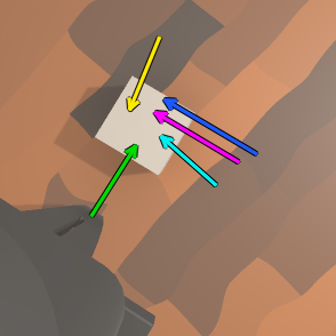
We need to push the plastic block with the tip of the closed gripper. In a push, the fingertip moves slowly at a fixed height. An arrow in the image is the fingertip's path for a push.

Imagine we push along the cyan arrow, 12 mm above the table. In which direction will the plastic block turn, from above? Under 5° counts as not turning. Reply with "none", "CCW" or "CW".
none
